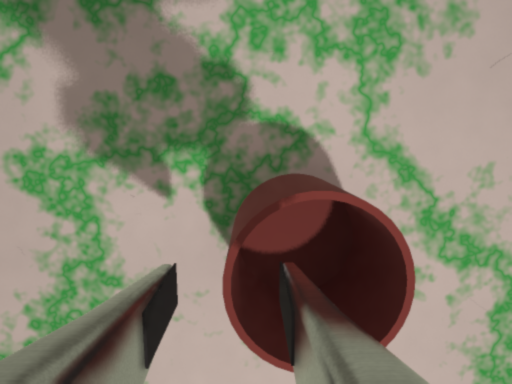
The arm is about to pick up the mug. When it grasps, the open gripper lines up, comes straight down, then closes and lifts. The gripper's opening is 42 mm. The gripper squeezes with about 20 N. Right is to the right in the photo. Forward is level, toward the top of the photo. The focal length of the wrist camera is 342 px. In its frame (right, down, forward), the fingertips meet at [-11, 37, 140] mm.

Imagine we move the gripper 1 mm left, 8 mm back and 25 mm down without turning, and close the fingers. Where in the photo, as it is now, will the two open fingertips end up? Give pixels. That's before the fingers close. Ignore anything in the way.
[187, 278] and [274, 276]

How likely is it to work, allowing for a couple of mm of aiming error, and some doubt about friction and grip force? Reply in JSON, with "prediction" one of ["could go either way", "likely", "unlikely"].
{"prediction": "likely"}

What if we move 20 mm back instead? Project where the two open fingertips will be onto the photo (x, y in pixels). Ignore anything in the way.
[178, 328] and [279, 326]
